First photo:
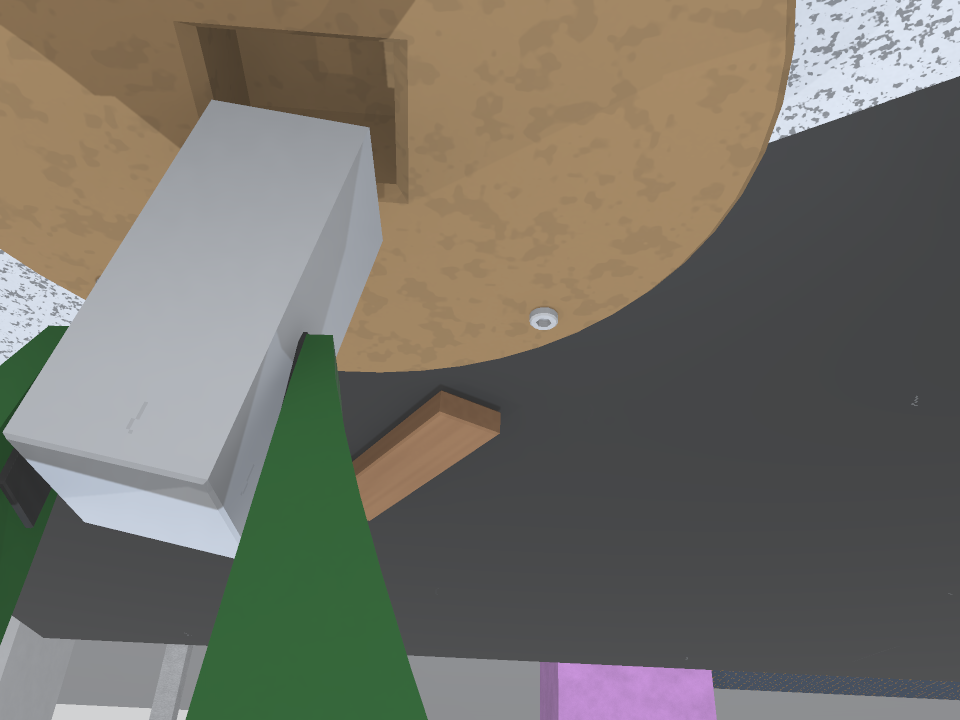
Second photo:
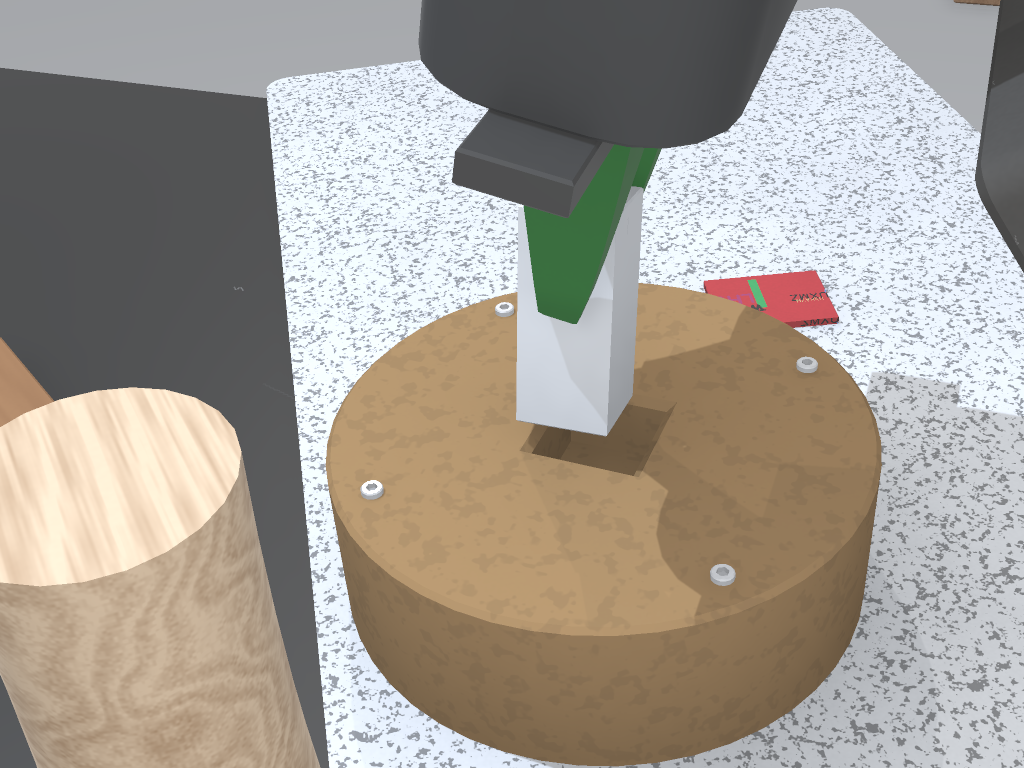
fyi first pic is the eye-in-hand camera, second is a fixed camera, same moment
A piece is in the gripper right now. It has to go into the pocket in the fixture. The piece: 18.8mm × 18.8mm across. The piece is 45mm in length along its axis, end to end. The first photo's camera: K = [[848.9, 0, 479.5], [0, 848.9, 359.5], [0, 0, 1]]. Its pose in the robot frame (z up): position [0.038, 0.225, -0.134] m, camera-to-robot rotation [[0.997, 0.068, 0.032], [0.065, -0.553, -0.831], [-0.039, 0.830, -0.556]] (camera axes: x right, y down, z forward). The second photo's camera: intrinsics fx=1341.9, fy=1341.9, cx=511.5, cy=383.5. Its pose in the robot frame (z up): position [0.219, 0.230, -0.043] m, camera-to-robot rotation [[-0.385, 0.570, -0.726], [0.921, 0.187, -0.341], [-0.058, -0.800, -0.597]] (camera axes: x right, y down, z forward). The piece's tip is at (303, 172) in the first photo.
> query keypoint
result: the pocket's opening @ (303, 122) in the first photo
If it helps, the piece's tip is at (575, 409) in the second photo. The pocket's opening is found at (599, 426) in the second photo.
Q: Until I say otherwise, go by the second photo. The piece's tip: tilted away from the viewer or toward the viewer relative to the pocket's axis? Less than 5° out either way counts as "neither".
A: toward
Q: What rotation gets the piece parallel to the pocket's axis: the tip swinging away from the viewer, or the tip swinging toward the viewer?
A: away
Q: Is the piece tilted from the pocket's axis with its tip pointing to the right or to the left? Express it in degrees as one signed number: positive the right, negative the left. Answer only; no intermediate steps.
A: -3
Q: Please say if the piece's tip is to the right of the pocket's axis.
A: no
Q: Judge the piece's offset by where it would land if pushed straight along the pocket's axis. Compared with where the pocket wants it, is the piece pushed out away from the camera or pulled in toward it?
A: Pushed out
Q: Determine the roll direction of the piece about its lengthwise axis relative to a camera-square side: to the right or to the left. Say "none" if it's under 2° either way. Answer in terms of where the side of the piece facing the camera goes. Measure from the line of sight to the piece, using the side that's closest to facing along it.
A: left
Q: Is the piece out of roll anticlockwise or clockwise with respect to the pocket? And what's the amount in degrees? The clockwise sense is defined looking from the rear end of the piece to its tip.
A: 3° anticlockwise
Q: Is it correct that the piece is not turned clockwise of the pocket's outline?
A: Yes
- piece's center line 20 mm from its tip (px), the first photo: (241, 297)
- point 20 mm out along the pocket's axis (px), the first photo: (274, 249)
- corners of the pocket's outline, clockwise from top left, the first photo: (192, 36), (391, 52), (395, 193), (228, 181)
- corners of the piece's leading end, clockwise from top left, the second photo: (546, 382), (632, 397), (606, 437), (516, 421)
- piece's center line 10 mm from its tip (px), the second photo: (576, 364)
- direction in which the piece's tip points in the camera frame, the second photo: [-0.01, 0.90, 0.44]
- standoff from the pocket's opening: 3.1 mm
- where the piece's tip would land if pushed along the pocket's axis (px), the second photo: (575, 421)
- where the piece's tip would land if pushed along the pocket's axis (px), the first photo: (307, 154)
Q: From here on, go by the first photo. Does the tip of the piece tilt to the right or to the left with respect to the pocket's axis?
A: right
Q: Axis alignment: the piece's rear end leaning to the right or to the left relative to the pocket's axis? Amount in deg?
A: 11° left
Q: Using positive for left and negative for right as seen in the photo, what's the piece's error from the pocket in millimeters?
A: -1.3 mm
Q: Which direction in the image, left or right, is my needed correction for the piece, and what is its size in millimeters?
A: Left, 1.3 mm
